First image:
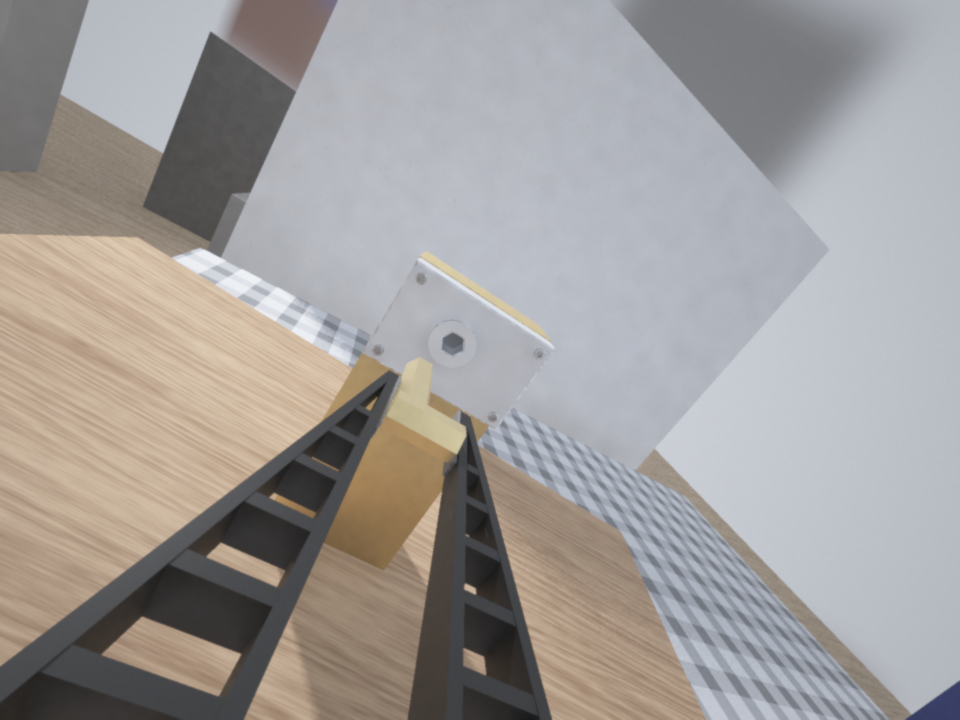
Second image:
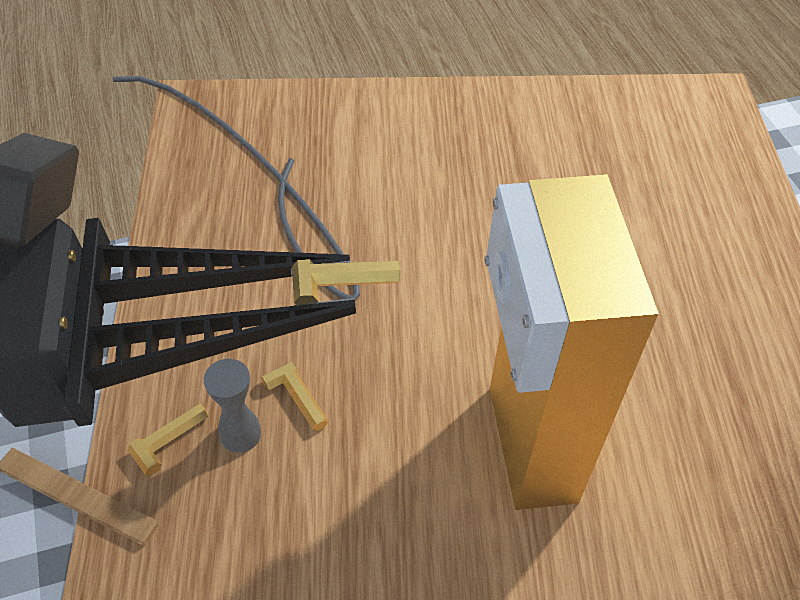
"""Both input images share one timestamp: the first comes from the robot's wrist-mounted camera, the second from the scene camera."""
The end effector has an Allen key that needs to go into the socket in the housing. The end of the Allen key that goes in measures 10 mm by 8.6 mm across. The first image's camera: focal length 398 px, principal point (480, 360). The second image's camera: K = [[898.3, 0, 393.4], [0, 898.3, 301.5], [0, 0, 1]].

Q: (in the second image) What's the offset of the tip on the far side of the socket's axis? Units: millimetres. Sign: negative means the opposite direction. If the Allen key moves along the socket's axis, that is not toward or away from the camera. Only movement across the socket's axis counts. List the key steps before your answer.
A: The second image: tip at (399, 271), socket at (499, 277)
The first image: tip at (419, 370), socket at (452, 344)
Let g be the gap along the axis, d the offset away from the second image's camera, and s the offset downward in the second image
s ≈ -5.8 mm
In the second image it looks 41.8 mm out along the axis: 0.98 g + 0.2 d = 41.8
In the first image it looks -10.2 mm across the axis (right is positive): -0.91 d + 0.42 s = -10.2
Solving: g = 40.9 mm, d = 8.5 mm
Answer: +8.5
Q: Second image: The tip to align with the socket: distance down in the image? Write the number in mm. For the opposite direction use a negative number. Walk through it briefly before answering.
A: Tip at (399, 271), socket at (499, 277)
Gap along the axis ≈ 40.9 mm
Pushed straight in, it lands at (494, 264)
Its miss has a component of 13.7 px up in the image
Scale that way ≈ 2.37 px/mm
Offset = 13.7 / 2.37 = 5.8 mm
Answer: +5.8
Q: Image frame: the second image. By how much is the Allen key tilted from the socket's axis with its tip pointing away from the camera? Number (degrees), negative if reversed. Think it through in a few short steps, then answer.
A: If it were straight, the Allen key would be seen about 85° from end-on
It's seen about 82° from end-on
Its rear end leans 85 - 82 = 3° towards the camera, so its tip points away from the camera
Answer: +3
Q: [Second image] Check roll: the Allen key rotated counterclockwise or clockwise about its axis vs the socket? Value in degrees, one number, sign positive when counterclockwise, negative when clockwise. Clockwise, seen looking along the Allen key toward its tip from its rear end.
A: 0
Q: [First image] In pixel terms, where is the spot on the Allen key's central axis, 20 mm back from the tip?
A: (414, 390)
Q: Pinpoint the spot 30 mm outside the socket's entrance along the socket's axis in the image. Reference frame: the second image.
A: (428, 283)
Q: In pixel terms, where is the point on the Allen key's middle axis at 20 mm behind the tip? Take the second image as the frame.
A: (351, 273)
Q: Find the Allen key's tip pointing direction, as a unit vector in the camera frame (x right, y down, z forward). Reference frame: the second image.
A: [0.99, -0.04, 0.14]
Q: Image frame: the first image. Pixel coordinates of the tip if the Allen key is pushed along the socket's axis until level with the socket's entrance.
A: (429, 338)
